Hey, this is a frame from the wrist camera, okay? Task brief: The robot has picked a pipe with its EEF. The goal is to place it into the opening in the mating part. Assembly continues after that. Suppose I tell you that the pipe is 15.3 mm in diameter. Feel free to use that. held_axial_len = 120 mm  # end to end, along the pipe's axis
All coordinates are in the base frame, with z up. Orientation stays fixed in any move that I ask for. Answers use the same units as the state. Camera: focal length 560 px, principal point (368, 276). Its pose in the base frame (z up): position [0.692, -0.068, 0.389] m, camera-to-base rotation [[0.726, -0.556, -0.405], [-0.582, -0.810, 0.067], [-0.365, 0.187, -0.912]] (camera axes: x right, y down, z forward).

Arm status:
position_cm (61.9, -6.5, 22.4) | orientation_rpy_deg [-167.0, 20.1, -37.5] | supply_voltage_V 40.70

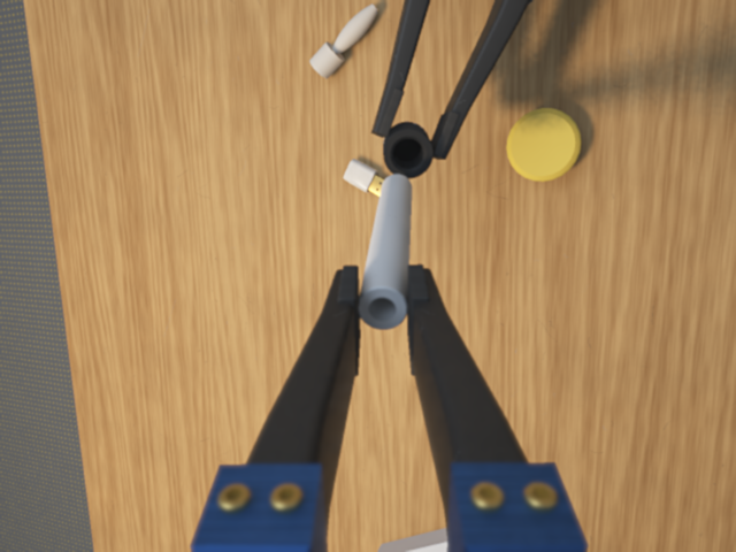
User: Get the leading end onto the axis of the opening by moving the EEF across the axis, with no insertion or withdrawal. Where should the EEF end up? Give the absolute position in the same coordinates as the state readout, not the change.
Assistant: (63.3, -5.8, 22.5)
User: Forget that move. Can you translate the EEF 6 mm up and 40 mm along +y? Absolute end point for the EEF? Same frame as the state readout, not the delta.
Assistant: (61.9, -2.5, 23.0)
